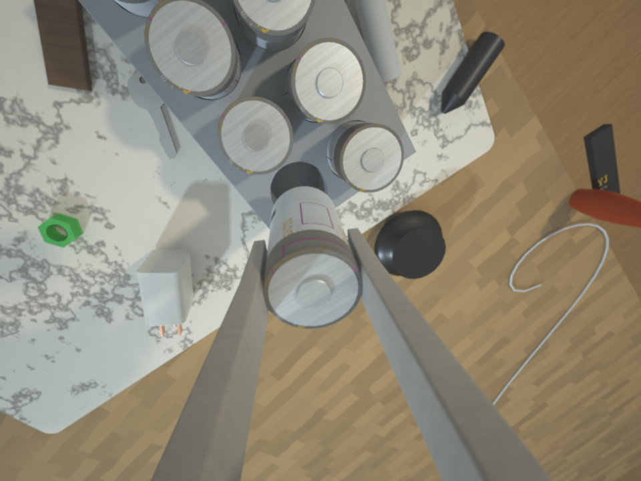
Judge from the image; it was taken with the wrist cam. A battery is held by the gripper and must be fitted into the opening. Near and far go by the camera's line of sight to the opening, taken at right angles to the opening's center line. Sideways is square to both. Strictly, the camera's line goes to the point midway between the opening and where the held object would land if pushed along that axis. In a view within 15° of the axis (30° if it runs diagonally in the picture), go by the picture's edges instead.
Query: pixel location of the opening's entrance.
(299, 191)
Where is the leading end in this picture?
(304, 217)
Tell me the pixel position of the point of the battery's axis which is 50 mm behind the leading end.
(311, 273)
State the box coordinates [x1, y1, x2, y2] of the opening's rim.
[270, 161, 327, 218]
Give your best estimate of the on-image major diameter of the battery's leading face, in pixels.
65 px
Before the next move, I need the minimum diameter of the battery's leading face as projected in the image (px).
59 px
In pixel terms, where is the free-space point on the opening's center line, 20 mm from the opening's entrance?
(303, 200)
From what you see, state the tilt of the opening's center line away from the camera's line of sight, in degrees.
15°
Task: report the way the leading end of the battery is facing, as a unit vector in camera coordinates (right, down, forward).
[-0.10, -0.47, 0.88]
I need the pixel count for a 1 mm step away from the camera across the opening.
1.6
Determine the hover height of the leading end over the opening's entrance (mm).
30 mm
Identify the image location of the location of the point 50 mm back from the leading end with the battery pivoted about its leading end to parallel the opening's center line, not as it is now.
(322, 262)
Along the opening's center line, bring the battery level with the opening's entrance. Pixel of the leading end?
(297, 201)
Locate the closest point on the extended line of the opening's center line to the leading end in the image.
(306, 205)
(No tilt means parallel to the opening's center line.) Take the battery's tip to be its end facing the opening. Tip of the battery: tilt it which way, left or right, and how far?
6° to the left
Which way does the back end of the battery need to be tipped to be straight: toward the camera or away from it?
The back end needs to be tipped toward the camera.
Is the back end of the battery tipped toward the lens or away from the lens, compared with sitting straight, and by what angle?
Away from the lens, 3°
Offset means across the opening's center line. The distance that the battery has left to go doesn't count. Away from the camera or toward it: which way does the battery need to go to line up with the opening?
toward
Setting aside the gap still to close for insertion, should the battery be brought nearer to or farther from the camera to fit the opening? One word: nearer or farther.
nearer
